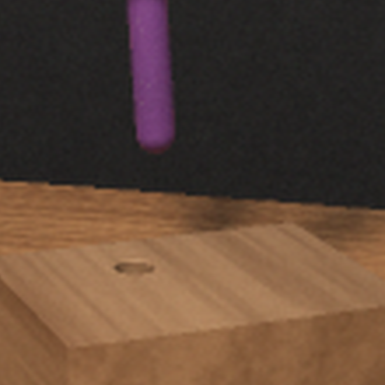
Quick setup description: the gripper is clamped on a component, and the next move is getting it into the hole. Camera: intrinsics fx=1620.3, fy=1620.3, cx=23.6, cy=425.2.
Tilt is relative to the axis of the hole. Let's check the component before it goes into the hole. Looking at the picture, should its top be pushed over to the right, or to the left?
Right
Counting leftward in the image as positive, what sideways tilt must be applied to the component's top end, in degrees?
-5°
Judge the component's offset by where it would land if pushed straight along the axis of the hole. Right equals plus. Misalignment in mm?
4.4 mm
